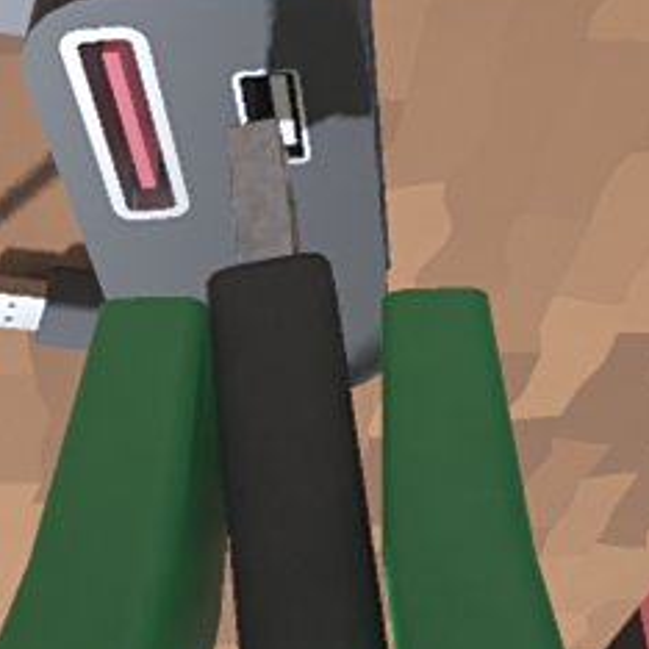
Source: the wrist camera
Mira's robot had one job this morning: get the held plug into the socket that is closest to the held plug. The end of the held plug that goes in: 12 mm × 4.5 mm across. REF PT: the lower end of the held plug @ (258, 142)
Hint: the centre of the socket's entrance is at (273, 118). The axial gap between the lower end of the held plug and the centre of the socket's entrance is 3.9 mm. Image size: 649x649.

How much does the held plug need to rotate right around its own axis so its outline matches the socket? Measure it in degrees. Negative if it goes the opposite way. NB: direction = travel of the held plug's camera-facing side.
0

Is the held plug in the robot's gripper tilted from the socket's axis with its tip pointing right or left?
left

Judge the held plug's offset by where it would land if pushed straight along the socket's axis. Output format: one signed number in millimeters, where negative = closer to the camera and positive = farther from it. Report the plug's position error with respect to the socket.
-1.6

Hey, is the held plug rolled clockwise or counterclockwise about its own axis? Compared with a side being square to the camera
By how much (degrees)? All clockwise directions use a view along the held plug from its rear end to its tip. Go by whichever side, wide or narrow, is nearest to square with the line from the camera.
counterclockwise, 4°

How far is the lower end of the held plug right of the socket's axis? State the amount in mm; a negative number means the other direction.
-1.2

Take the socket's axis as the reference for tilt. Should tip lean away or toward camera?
away

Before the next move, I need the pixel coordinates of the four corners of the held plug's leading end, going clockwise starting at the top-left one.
(224, 125), (278, 115), (289, 158), (240, 167)

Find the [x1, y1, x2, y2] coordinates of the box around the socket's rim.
[236, 70, 306, 163]

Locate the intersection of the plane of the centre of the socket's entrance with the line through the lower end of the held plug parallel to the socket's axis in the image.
(259, 107)

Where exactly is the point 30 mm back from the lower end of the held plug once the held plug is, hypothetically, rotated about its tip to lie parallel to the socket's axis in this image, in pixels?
(247, 503)
